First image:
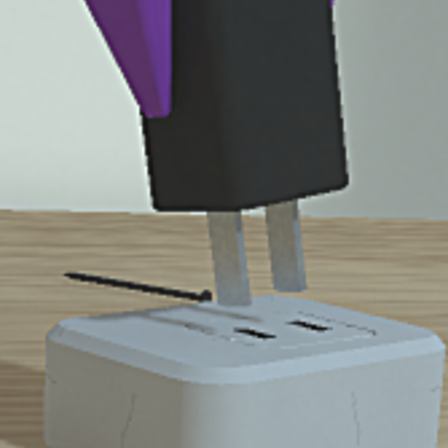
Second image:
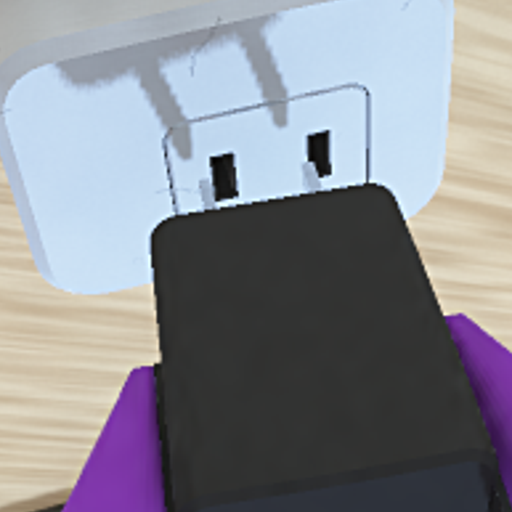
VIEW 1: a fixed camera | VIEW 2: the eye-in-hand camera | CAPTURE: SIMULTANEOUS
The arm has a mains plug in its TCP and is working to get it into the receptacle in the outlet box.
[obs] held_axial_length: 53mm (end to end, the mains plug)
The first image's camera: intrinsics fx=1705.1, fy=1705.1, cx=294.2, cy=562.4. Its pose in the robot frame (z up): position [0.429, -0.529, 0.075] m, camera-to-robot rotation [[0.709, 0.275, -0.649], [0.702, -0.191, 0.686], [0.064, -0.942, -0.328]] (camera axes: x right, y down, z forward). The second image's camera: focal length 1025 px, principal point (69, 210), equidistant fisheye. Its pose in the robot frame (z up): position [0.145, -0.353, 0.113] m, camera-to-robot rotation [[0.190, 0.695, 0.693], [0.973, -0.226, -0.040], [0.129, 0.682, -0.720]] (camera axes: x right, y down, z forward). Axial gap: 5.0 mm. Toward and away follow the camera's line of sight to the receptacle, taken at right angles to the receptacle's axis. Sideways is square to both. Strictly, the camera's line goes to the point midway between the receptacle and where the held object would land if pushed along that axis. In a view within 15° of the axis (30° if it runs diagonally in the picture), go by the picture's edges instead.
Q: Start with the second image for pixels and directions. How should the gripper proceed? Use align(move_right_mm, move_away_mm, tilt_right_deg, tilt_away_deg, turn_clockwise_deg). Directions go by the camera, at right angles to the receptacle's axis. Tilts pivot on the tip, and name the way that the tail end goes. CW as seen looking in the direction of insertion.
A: align(2.7, 2.2, 4, 9, 0)
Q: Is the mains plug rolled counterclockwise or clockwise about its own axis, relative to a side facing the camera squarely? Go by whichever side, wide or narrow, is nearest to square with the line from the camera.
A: clockwise
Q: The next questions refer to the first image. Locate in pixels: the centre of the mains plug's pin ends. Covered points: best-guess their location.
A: (263, 299)
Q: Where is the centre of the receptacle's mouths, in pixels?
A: (281, 329)
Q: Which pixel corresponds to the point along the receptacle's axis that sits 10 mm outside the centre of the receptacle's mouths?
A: (285, 268)
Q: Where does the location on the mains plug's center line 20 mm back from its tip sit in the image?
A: (248, 173)
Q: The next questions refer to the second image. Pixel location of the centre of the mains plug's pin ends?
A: (257, 189)
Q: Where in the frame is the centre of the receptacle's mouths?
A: (271, 166)
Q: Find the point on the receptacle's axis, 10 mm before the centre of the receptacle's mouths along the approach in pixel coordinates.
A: (294, 220)
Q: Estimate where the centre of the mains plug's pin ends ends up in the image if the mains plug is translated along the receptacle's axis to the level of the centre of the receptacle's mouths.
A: (247, 162)
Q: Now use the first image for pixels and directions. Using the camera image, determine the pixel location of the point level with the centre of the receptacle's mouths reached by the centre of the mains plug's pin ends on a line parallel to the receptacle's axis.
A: (261, 329)
